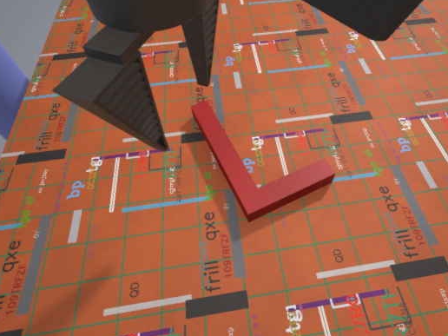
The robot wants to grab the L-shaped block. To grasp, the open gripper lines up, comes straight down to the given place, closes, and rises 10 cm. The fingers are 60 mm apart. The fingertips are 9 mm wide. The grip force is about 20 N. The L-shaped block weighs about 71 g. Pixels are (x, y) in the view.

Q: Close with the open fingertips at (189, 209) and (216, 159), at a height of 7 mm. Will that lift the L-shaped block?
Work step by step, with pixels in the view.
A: Way in: a finger hits the L-shaped block at (218, 154).
Answer: No.
